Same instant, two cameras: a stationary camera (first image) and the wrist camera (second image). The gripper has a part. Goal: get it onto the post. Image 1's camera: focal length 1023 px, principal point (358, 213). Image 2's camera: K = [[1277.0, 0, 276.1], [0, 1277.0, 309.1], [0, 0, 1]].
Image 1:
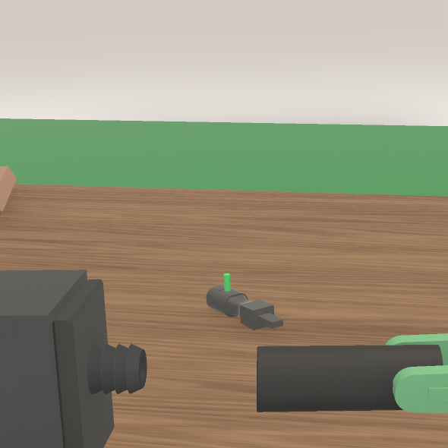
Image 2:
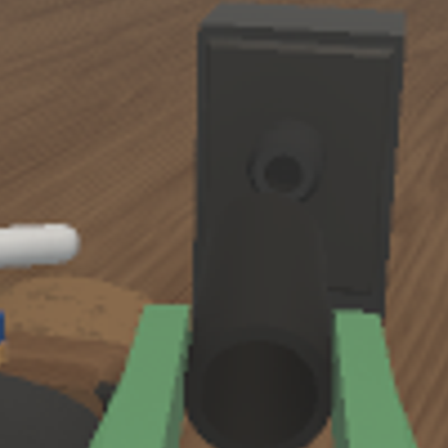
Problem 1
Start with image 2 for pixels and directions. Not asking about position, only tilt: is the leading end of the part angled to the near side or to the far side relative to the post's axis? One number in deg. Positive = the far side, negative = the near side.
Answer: -1
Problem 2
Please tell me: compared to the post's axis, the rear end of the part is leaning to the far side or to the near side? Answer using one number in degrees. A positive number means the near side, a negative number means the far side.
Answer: -1
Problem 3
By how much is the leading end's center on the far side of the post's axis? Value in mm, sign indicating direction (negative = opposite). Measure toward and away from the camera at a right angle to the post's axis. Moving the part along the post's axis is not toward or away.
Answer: 3
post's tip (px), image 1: (142, 368)
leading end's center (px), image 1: (256, 379)
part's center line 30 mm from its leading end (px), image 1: (376, 377)
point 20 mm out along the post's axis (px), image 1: (223, 367)
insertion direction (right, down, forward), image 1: [-1.00, 0.01, 0.00]
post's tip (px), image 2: (283, 174)
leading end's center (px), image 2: (264, 246)
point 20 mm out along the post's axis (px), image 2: (271, 209)
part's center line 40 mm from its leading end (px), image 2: (259, 371)
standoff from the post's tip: 28 mm
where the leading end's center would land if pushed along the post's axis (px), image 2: (282, 192)
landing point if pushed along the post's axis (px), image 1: (143, 380)
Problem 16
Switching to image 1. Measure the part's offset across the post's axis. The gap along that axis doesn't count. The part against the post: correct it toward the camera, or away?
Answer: toward the camera
